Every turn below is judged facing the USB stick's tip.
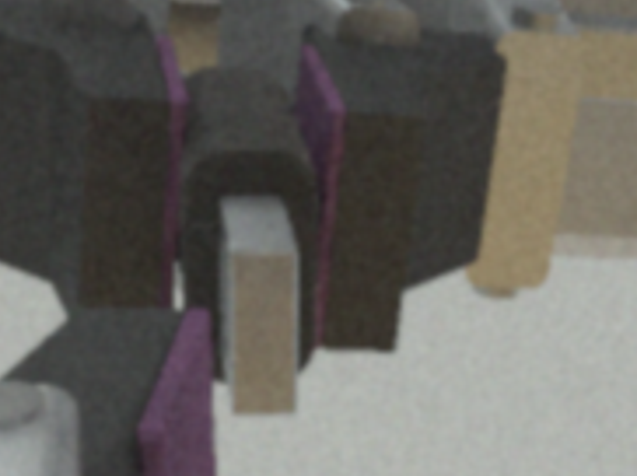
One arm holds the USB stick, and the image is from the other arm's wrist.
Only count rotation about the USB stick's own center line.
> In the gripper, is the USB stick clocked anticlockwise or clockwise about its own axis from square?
Anticlockwise
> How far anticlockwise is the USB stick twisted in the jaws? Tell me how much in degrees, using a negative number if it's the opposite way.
5
